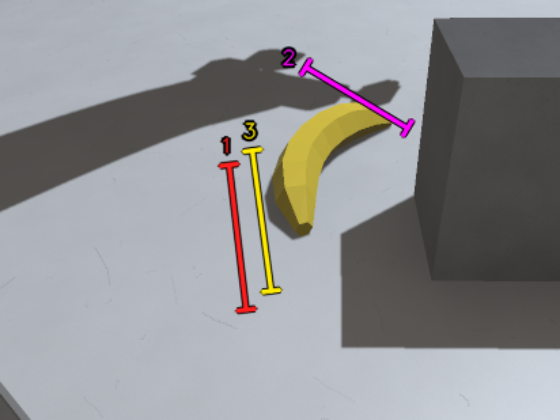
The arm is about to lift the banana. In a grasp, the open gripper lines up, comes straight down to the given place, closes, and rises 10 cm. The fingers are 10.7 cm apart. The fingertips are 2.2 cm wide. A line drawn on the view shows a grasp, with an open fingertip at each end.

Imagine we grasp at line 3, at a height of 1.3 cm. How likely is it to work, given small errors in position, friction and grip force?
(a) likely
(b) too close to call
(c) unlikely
c
